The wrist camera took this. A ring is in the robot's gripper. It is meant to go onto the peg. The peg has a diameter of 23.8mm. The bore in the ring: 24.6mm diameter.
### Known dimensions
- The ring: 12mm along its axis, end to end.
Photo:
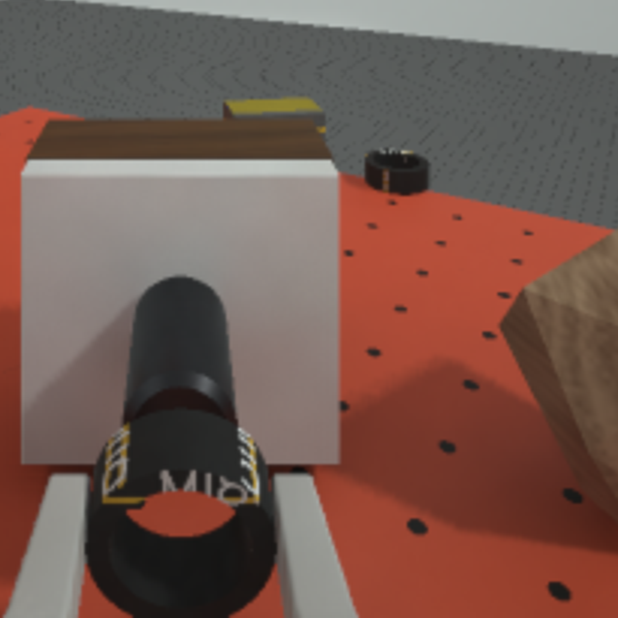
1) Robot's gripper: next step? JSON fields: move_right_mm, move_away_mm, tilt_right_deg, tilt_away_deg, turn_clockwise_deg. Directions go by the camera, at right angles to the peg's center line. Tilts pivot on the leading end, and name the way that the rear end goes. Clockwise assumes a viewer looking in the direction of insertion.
{"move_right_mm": -0.2, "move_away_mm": -1.0, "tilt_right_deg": 0, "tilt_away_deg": -11, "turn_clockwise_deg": 0}
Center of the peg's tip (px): [179, 435]
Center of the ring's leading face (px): [180, 482]
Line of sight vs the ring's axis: 49°
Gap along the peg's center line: 11 mm
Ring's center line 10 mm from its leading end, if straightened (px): [180, 528]
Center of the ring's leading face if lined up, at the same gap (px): [179, 477]
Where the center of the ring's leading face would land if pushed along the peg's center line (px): [180, 440]
